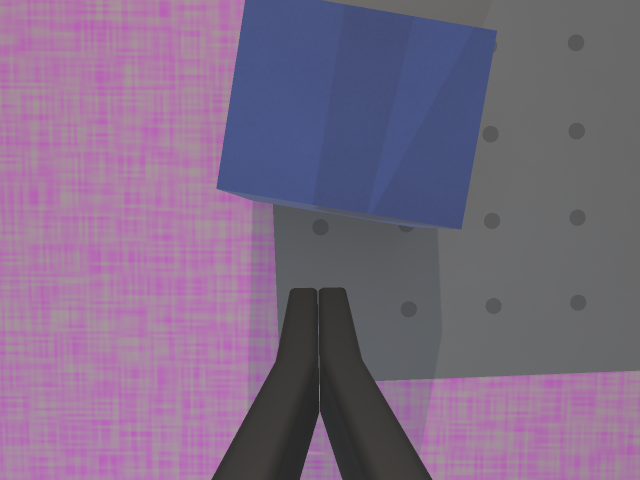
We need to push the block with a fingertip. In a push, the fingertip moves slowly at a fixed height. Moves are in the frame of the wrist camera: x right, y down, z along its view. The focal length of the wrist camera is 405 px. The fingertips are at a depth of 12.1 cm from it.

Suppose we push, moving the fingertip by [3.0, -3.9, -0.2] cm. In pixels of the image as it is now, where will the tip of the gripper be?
[419, 186]

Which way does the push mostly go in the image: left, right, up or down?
up

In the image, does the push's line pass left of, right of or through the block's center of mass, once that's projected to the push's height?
Right of it

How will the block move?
It slides, and turns counterclockwise by about 30° (seen from above).

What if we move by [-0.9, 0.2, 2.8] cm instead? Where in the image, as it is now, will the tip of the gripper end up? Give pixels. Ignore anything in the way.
[294, 309]
